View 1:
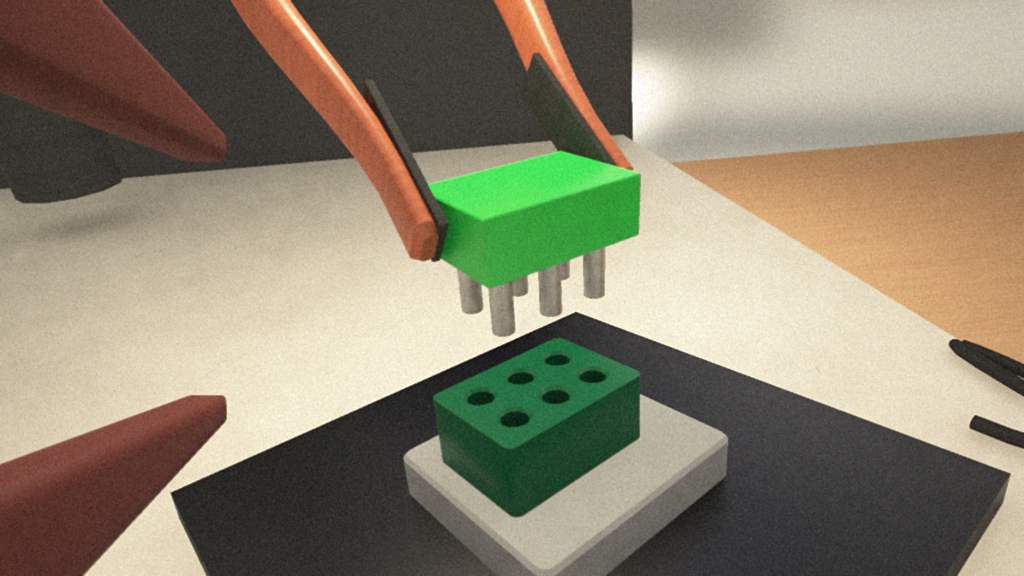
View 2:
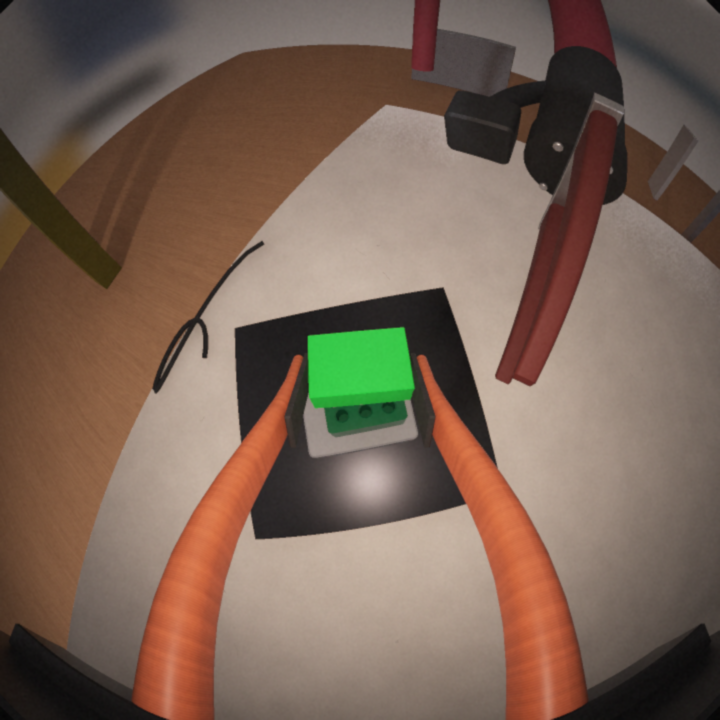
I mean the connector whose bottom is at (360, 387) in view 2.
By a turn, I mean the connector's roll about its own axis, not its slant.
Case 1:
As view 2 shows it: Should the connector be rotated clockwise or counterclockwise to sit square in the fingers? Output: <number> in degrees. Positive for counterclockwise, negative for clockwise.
-5
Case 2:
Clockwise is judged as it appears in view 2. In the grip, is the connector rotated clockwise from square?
no
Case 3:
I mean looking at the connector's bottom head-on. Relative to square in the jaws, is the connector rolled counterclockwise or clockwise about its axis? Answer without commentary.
clockwise
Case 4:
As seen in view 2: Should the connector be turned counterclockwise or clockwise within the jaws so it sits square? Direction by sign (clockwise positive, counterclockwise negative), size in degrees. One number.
5
